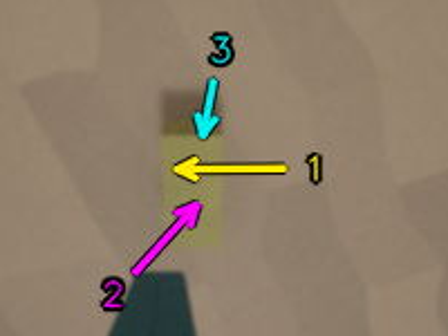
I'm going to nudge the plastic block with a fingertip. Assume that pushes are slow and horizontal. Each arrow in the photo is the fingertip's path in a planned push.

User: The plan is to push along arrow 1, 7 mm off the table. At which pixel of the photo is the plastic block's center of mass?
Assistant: [193, 185]

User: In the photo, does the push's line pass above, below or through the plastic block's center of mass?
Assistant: Above it

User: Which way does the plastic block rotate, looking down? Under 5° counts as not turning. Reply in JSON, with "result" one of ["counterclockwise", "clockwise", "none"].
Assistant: {"result": "counterclockwise"}
